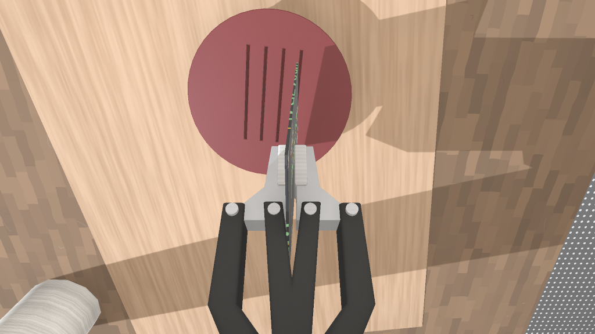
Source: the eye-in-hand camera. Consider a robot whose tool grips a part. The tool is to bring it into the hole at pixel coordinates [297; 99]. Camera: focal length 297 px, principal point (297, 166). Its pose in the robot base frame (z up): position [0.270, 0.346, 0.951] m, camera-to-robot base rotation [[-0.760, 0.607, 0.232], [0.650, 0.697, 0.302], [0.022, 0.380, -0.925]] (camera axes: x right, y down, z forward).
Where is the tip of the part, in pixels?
(297, 111)
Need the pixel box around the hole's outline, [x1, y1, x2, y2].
[291, 51, 303, 142]
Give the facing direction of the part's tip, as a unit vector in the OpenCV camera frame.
[0.04, -0.58, 0.81]
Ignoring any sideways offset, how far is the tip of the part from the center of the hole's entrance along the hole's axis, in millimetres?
Hard to tell when looking along the axis: roughly 0 to 19 mm. A side view would settle it.
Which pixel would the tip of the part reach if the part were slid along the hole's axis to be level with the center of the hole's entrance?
(296, 107)
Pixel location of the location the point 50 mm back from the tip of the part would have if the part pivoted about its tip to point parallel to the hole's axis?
(299, 136)
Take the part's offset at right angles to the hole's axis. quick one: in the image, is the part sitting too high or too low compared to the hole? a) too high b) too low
b
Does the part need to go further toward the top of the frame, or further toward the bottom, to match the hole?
Further toward the top
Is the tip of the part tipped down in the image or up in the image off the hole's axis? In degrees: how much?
Up, 13°
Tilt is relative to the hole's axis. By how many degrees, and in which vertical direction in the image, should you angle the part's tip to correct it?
13° down
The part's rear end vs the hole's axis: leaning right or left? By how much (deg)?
Left, 3°
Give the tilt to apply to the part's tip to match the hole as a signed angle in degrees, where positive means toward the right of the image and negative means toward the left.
-3°
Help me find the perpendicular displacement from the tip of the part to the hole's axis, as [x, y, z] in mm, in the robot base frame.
[-3.2, -3.3, 0.0]
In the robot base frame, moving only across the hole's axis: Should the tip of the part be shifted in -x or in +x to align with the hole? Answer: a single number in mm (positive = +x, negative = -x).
-3.2
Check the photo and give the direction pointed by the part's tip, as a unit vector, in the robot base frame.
[-0.19, -0.14, -0.97]
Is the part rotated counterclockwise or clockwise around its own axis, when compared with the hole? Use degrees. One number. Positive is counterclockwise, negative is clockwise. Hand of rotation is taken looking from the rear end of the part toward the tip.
5
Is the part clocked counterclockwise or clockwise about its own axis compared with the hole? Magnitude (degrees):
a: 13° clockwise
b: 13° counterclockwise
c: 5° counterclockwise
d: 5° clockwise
c
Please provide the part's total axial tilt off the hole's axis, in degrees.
14°
